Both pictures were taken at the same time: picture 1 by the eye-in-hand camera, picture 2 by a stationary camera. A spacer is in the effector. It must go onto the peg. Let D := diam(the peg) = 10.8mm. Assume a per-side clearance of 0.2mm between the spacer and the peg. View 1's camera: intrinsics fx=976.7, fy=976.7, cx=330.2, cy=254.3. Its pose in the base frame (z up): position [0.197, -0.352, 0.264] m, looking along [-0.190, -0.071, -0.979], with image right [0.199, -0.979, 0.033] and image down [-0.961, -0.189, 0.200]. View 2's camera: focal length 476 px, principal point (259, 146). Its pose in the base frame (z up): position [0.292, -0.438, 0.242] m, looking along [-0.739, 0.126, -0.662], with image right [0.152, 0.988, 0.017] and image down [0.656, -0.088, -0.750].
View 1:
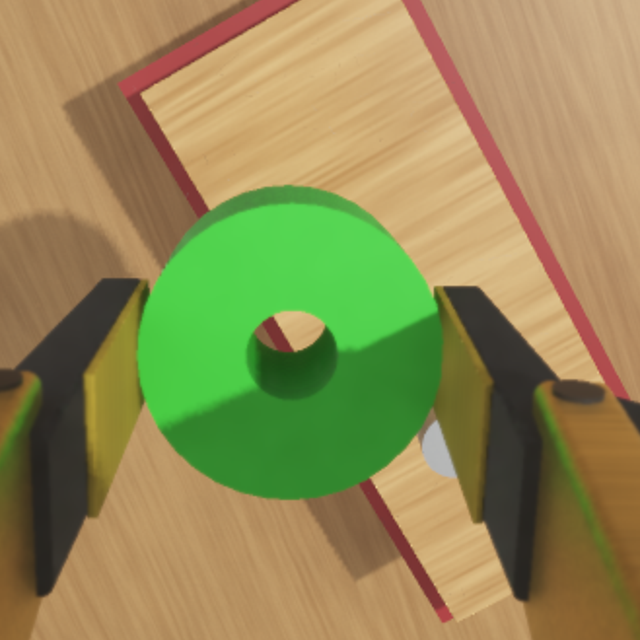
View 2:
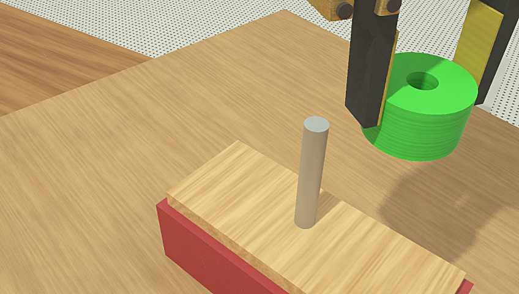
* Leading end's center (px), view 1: (288, 314)
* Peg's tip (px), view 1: (455, 446)
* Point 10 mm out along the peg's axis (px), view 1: (466, 472)
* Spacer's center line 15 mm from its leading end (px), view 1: (290, 341)
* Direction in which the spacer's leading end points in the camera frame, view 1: [-0.06, -0.17, 0.98]
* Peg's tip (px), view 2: (316, 124)
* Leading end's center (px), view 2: (409, 127)
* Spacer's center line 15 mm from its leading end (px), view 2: (417, 96)
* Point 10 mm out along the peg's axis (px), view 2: (319, 104)
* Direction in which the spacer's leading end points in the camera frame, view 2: [0.00, 0.72, 0.69]
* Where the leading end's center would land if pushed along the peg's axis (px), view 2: (403, 147)
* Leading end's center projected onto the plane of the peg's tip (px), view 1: (288, 297)
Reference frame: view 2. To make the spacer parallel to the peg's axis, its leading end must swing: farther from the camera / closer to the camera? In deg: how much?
2.3° closer
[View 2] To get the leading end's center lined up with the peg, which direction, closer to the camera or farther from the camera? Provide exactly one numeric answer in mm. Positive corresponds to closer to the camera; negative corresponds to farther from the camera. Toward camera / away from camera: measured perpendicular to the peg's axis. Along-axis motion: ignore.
-4.2
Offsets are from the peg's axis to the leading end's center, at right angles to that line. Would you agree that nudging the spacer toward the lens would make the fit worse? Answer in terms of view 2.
Yes
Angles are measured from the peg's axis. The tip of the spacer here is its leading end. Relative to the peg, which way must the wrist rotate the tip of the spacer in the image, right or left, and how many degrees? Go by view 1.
Right, 2.1 degrees
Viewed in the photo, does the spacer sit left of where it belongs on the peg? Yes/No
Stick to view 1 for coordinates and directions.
Yes
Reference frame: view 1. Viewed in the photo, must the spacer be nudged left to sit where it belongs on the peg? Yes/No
No
